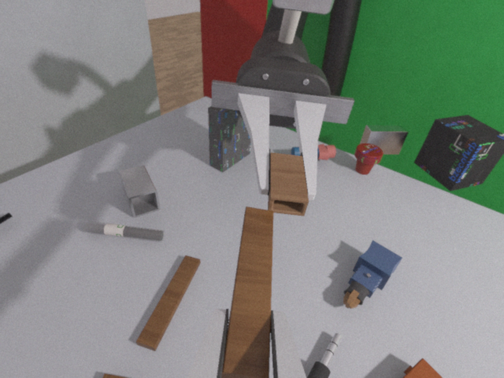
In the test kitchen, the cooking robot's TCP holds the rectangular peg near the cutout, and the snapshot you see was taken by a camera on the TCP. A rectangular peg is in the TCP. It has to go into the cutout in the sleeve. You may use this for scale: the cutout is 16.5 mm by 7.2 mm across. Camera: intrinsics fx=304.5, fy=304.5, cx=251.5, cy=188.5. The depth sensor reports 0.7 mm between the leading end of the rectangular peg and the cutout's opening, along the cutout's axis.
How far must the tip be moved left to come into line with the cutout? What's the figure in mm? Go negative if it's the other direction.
-16

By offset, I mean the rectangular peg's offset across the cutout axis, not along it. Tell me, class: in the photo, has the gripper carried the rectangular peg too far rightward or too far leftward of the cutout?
It has carried it too far leftward.

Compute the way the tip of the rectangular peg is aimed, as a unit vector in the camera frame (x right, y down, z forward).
[0.07, -0.58, 0.81]

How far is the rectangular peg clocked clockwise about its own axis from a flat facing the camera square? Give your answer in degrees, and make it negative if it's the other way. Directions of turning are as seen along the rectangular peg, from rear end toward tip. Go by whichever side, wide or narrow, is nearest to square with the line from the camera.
+6

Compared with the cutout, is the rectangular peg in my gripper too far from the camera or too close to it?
It's too far from the camera.

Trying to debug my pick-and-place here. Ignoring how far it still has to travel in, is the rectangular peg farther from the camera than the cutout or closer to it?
Farther

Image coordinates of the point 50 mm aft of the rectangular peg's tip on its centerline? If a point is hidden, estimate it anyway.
[252, 288]

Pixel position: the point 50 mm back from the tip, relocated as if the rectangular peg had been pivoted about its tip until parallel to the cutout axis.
[255, 295]

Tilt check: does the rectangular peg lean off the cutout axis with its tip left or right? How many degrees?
right, 1 deg

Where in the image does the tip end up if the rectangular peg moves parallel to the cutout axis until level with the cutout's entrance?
[258, 212]

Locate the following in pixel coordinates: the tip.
[258, 213]

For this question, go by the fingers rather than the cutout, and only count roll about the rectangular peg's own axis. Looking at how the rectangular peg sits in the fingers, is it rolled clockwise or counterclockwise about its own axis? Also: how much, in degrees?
clockwise, 8 deg

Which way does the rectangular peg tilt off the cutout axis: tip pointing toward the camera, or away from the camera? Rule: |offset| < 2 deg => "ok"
away

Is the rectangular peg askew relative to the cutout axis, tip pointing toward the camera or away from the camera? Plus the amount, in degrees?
away, 5 deg

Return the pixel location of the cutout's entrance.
[288, 207]
